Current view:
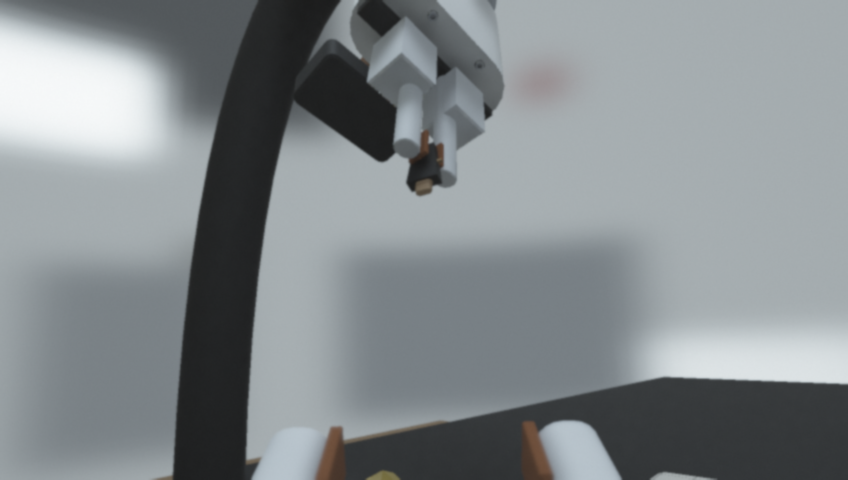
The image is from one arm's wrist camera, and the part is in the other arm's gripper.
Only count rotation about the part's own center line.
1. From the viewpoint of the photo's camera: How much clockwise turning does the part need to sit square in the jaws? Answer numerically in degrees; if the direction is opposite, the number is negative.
-19.8

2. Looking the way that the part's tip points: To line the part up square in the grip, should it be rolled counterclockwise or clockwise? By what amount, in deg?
clockwise, 19.8°
